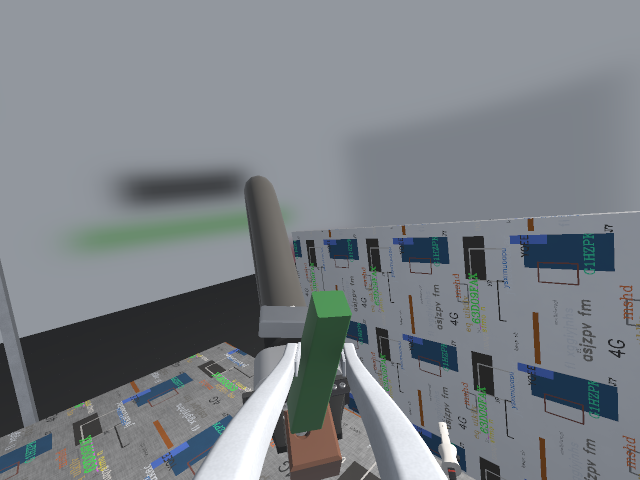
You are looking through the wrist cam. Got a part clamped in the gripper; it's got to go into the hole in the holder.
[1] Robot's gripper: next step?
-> Swing the part's tail end 6.5° left, pivoting on its tip. Shift the part 1 mm right and 1 mm away from the camera. Then slide it straight in.
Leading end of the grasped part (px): (300, 428)
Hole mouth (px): (302, 429)
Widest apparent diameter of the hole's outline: 16 px
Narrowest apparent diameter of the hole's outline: 14 px
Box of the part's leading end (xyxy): [294, 421, 307, 436]
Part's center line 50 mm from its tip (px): (309, 392)
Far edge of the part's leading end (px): (300, 421)
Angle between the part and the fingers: 56.5°
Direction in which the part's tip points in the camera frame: [-0.15, 0.82, 0.55]
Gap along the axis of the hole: 4 mm
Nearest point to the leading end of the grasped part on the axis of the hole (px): (302, 427)
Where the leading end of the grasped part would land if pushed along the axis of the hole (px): (300, 431)
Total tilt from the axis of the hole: 6.5°
